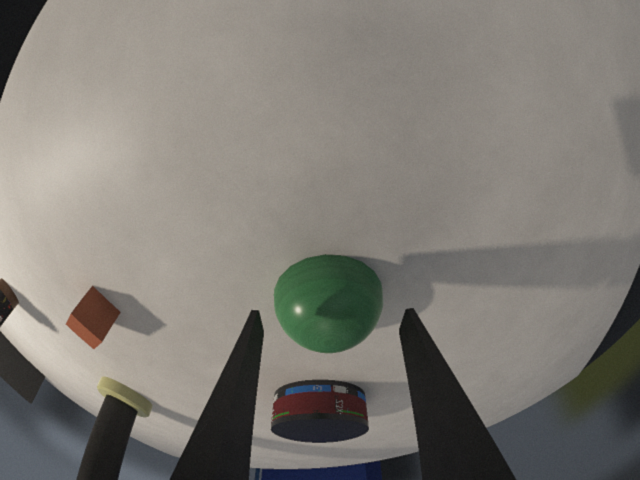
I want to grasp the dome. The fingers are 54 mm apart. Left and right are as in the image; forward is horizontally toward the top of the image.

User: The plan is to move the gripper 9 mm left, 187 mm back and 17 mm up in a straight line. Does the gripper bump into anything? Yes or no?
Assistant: No
